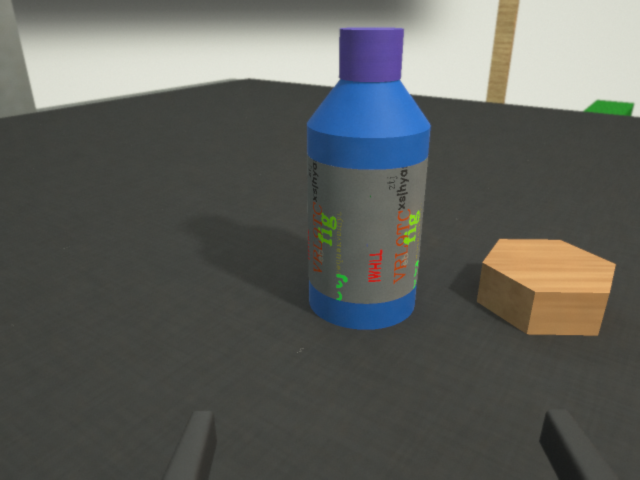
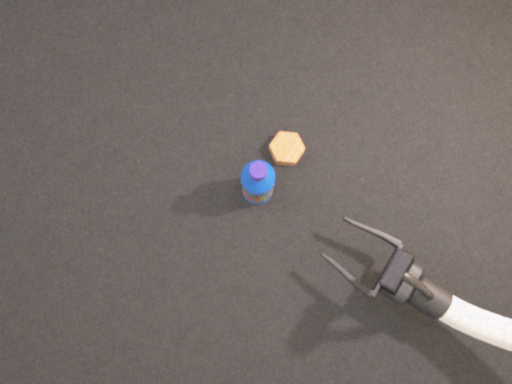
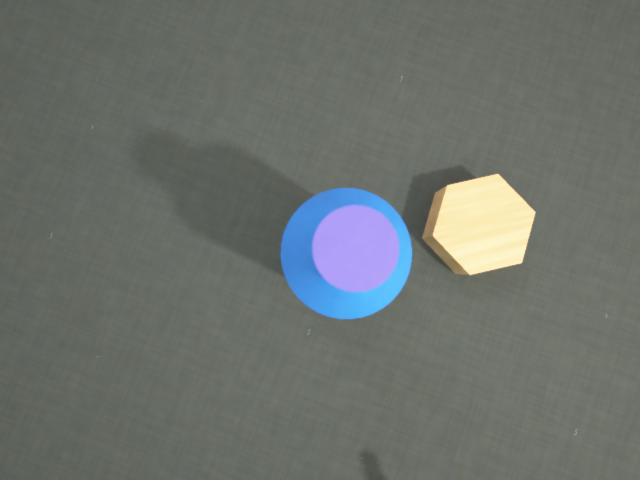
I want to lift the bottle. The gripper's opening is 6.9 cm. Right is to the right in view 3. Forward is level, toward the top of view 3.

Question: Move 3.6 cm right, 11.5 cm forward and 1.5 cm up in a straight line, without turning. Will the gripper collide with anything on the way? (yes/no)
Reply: no
